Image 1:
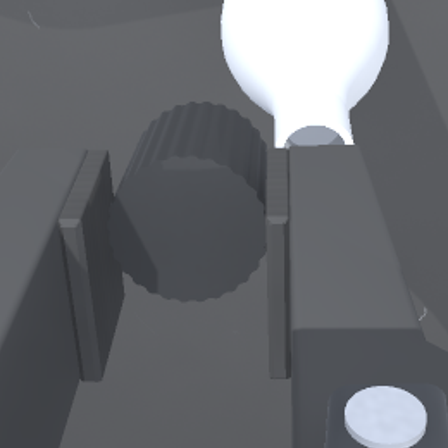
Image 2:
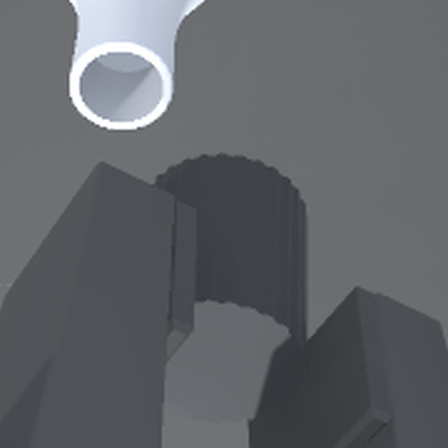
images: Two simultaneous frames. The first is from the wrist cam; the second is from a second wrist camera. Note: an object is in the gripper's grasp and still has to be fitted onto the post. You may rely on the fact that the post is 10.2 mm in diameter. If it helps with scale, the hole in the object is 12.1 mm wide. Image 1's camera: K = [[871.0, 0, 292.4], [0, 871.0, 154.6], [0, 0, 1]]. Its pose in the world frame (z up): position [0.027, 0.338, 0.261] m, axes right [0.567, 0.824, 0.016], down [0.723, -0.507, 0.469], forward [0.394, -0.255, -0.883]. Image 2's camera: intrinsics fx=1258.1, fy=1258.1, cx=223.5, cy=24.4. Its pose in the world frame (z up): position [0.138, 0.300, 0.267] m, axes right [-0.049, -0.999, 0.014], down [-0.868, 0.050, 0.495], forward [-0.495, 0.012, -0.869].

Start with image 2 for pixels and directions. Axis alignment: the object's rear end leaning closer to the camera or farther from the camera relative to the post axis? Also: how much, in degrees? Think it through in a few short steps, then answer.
If it were straight, the object would be seen about 38° from end-on
It's seen about 45° from end-on
Its rear end leans 45 - 38 = 7° farther from the camera, so its leading end points closer to the camera
Answer: 7° farther
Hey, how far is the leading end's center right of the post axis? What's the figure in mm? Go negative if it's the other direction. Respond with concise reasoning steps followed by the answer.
Leading end at [224, 215], post at [121, 87]
Gap along the axis ≈ 8.1 mm
Pushed straight on, it lands at [223, 165]
Its miss has a component of 105.0 px right
Scale that way ≈ 10.04 px/mm
Offset = 105.0 / 10.04 = 10.5 mm
Answer: +10.5
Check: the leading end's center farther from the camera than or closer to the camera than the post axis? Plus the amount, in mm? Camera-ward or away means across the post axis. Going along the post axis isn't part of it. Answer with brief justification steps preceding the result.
Image 2: leading end at [224, 215], post at [121, 87]
Image 1: leading end at [202, 166], post at [314, 154]
Let g be the gap along the axis, d the offset away from image 2's camera, and s the offset to the right in image 2
s ≈ 10.5 mm
In image 2 it looks 11.2 mm out along the axis: 0.54 g + 0.84 d - 0.07 s = 11.2
In image 1 it looks 0.3 mm out along the axis: 0.47 g - 0.81 d + 0.36 s = 0.3
Solving: g = 8.1 mm, d = 9.0 mm
Answer: 9.0 mm farther
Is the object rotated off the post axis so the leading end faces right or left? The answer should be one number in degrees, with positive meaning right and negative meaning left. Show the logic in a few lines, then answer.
Leading end at [224, 215]
10 mm back along its center line: [218, 294]
If it were straight, that would be at [226, 285]
The difference has a component of 7.1 px left
At about 11.18 px/mm, that's 7.1 / 11.18 = 0.6 mm
Its rear end leans asin(0.6 / 10) = 3° that way, so its leading end points right
Answer: +3
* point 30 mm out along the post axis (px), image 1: [326, 299]
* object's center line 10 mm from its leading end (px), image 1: [195, 200]
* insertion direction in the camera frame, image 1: [-0.02, -0.47, 0.88]
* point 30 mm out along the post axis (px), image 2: [98, 296]
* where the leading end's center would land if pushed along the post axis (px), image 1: [207, 135]
